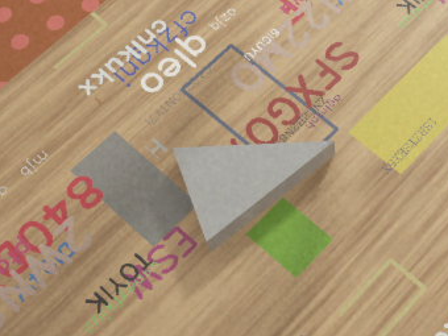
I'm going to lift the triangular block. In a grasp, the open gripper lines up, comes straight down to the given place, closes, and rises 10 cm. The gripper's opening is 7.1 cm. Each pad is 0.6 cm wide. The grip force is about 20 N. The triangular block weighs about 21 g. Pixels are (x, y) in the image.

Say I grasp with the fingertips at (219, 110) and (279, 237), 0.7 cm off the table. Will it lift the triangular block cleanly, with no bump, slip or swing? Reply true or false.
true
